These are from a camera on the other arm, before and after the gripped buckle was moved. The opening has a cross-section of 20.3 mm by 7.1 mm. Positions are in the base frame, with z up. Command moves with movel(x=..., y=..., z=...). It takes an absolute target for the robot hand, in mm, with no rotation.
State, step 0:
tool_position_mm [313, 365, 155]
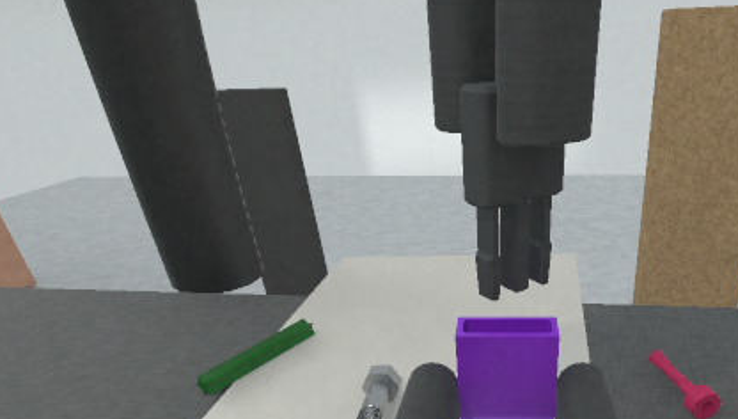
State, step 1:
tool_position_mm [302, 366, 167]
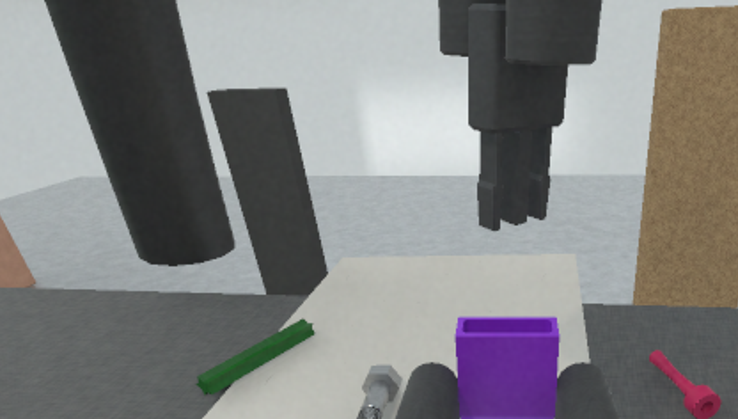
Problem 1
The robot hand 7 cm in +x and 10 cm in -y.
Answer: movel(x=372, y=266, z=167)
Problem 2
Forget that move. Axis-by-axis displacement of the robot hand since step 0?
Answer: [-11, 1, 12]
